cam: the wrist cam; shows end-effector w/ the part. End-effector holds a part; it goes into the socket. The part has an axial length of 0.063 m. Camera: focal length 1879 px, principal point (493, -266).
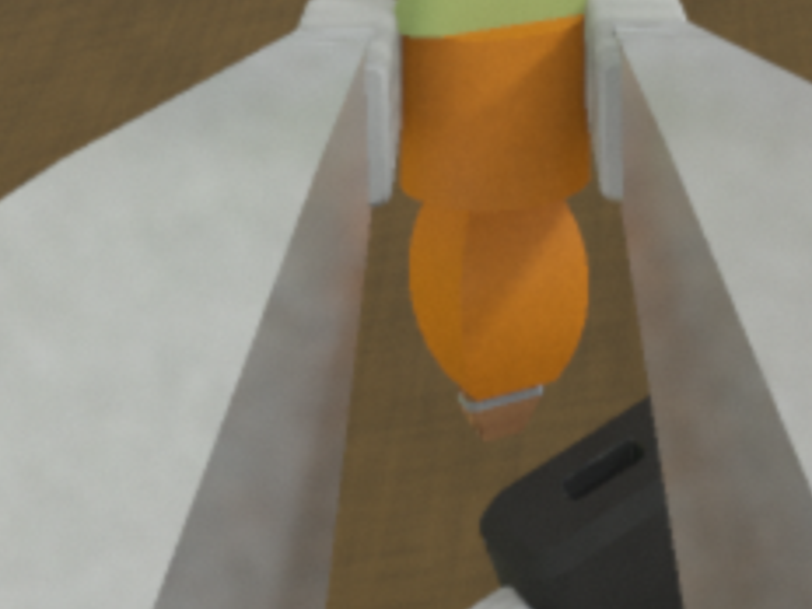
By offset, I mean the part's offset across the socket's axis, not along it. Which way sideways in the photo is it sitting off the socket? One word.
left

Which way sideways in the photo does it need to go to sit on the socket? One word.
right

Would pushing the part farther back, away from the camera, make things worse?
Yes

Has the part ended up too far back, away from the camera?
Yes

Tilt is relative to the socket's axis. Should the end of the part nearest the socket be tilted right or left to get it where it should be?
right

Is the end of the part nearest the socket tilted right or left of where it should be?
left

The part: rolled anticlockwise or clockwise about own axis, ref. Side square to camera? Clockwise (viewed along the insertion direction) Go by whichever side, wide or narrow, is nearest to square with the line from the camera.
Anticlockwise

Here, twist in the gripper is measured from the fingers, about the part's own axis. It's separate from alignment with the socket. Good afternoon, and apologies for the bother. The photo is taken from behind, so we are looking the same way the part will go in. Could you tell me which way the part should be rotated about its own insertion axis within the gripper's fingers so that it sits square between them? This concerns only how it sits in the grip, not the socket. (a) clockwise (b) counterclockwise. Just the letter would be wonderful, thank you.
a

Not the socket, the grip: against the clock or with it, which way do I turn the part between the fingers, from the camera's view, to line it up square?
with

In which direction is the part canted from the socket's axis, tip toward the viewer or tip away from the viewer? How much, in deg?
5.6 degrees toward

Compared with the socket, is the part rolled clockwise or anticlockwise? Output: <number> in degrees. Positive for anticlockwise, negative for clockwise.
0.8
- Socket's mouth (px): (603, 468)
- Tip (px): (500, 432)
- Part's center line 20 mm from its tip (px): (496, 222)
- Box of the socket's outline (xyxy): [557, 436, 649, 501]
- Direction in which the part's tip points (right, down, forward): [0.02, 0.99, 0.11]

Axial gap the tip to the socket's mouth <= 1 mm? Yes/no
Yes
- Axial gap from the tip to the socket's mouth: 1 mm
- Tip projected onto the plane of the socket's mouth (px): (503, 439)
